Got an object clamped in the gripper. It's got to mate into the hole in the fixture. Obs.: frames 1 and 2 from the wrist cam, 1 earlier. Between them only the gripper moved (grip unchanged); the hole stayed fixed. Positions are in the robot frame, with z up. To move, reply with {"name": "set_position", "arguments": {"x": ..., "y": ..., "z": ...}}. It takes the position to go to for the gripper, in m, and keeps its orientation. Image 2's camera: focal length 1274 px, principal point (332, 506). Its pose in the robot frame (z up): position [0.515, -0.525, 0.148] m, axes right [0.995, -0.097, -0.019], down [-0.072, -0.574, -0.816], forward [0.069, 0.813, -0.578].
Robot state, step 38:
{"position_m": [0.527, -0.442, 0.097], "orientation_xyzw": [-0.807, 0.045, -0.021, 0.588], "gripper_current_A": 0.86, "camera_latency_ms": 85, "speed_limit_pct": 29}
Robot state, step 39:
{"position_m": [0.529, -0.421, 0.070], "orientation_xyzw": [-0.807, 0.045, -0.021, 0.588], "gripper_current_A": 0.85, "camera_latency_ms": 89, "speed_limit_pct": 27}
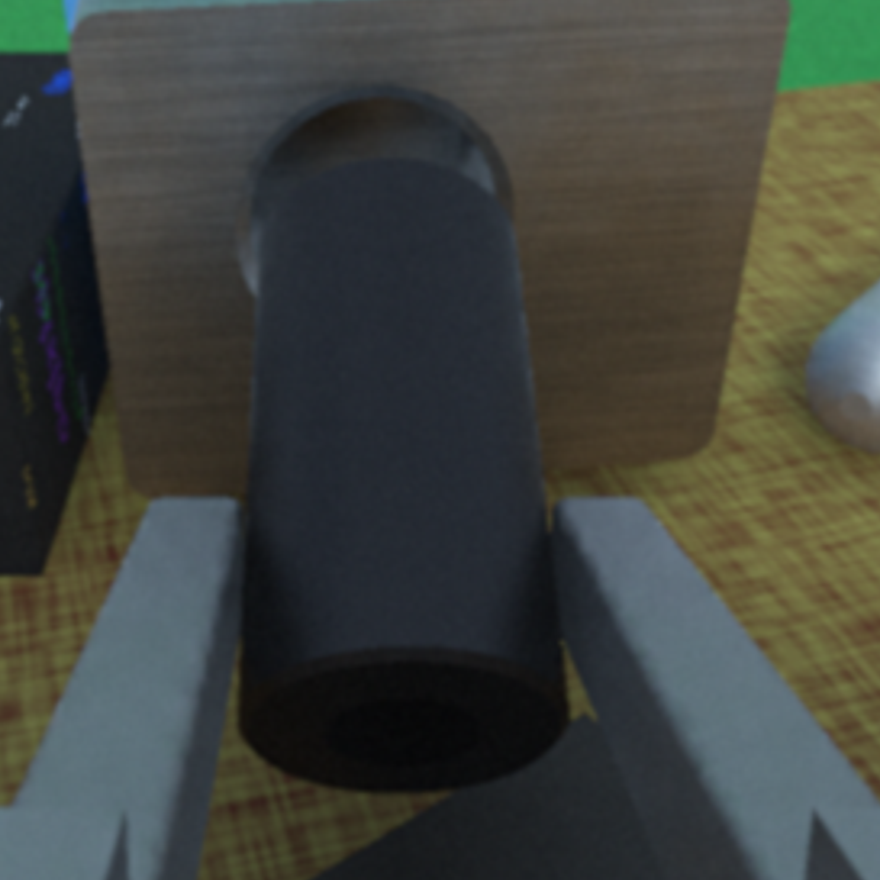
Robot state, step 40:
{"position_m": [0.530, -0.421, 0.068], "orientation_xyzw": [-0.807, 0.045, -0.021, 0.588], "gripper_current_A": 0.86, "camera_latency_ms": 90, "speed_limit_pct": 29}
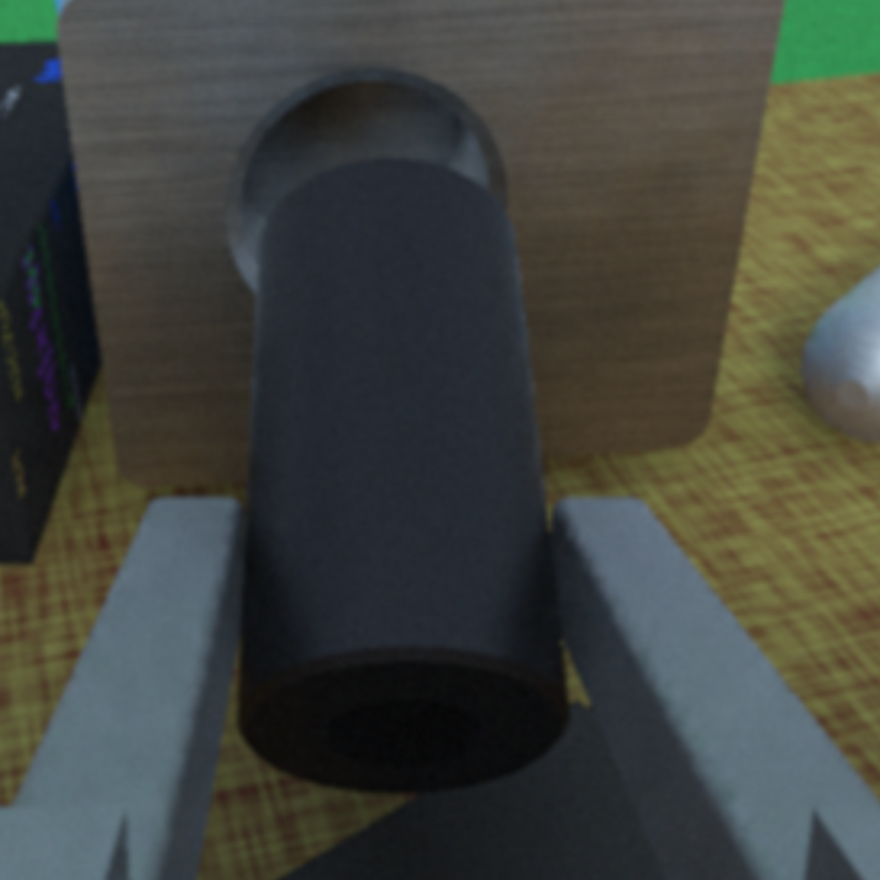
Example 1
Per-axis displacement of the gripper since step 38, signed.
[0.003, 0.021, -0.029]
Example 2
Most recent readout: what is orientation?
[-0.807, 0.045, -0.021, 0.588]
